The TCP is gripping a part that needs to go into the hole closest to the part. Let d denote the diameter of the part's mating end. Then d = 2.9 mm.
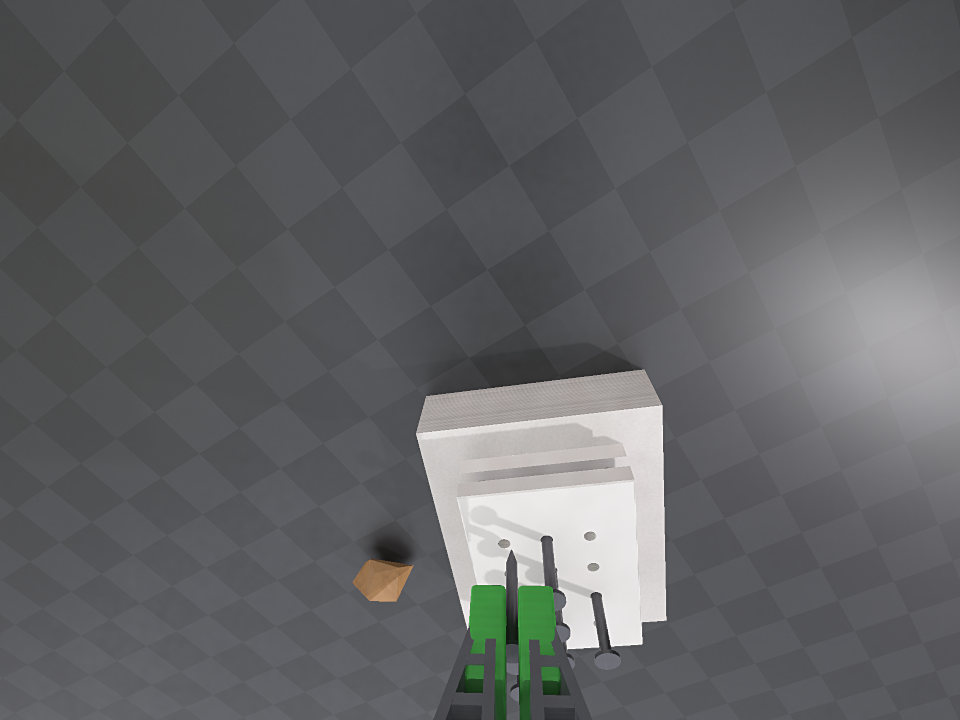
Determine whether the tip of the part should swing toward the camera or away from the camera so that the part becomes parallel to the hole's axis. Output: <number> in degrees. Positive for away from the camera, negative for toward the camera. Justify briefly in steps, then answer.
If it were straight, the part would be seen about 46° from end-on
It's seen about 46° from end-on
Its back end leans 46 - 46 = 0°
So: 0

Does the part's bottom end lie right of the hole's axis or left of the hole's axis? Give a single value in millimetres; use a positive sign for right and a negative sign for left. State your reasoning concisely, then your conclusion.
Tip at (511, 550), hole at (504, 543)
Gap along the axis ≈ 2.2 mm
Pushed straight in, it lands at (511, 543)
Its miss has a component of 7.2 px right
Scale that way ≈ 3.73 px/mm
Offset = 7.2 / 3.73 = 1.9 mm
So: 1.9

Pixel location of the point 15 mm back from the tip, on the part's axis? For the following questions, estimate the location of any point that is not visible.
(512, 598)

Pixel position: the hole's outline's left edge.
(498, 543)

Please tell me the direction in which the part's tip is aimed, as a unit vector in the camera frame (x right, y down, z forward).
[0.05, -0.45, 0.89]

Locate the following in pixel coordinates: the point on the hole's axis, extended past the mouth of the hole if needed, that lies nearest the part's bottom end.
(504, 550)
